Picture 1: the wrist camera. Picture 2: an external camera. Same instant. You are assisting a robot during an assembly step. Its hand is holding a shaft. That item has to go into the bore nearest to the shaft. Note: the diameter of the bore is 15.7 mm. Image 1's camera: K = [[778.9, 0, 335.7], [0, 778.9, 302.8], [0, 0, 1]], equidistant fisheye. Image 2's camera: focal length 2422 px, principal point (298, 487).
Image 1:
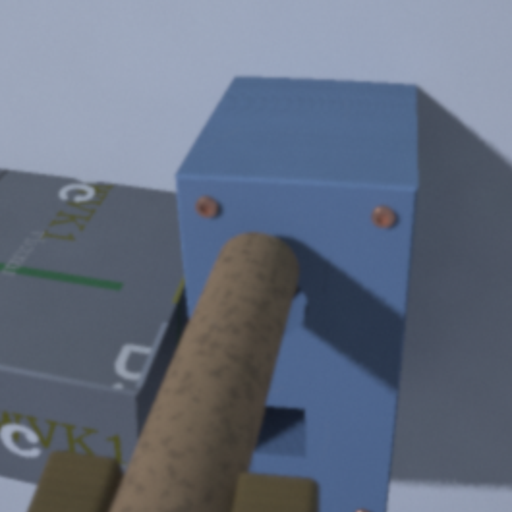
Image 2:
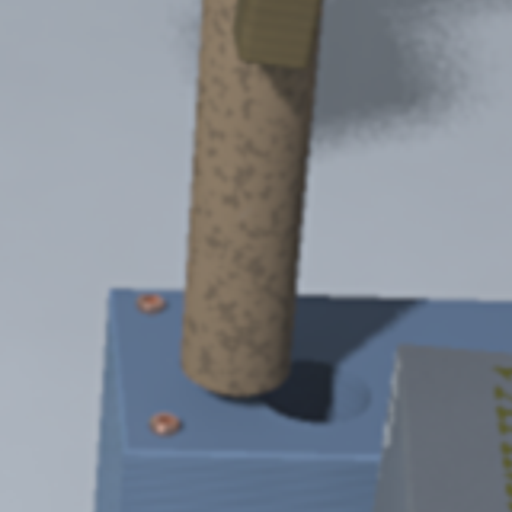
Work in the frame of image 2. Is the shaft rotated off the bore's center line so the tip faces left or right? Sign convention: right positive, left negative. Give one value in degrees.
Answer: 1

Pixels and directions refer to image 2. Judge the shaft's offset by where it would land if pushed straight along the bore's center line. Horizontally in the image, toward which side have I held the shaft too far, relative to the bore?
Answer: The left.

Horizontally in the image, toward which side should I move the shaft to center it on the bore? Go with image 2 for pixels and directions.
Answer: The right.

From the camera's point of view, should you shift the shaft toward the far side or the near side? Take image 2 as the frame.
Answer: The far side

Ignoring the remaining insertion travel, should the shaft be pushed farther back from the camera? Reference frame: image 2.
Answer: Yes.
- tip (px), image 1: (258, 268)
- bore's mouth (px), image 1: (266, 306)
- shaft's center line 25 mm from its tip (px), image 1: (227, 357)
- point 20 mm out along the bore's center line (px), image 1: (247, 376)
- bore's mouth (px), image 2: (313, 391)
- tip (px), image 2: (235, 364)
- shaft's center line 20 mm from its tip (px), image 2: (245, 231)
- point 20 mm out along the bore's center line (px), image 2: (329, 261)
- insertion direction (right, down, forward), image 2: [-0.10, 0.82, 0.57]
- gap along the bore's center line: 4 mm
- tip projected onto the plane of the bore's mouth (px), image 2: (232, 391)
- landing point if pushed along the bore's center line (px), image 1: (262, 255)

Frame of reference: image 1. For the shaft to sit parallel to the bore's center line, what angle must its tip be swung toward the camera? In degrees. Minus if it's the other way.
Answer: 1

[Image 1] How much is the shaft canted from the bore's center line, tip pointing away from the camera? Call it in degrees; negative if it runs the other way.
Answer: 1
